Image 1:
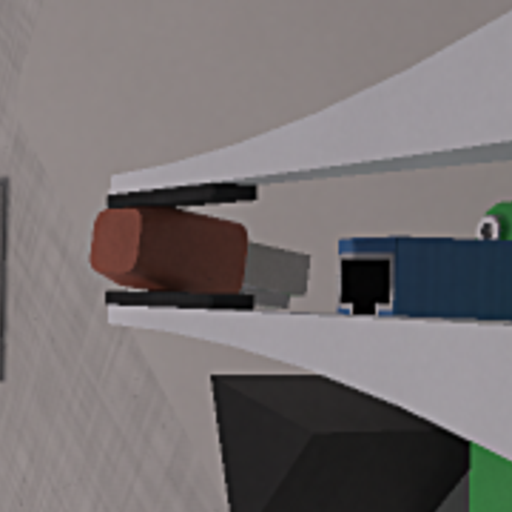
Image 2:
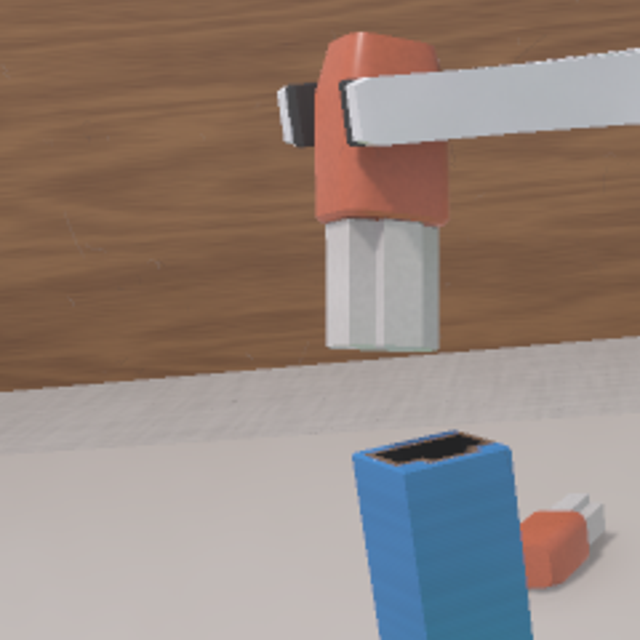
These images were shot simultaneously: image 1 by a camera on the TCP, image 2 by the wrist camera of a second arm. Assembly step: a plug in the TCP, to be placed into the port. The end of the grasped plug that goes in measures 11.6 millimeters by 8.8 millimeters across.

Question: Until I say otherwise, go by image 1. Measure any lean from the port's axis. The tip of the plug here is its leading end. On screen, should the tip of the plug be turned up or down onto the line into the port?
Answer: up
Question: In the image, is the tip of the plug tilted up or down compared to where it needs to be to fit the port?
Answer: down
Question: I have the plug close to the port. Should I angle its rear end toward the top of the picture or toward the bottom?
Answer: Bottom
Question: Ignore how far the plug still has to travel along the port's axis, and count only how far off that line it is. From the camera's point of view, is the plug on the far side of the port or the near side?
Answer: The far side
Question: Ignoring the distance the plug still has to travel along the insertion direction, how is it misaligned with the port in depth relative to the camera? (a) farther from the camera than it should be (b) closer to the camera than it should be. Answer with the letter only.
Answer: a
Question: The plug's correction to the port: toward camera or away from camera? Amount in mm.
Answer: Toward camera, 4.2 mm.
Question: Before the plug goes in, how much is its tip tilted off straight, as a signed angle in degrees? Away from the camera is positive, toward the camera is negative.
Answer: +12°
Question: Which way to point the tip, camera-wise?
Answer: Toward the camera.
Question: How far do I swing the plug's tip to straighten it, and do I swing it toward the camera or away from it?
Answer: 12°, toward the camera
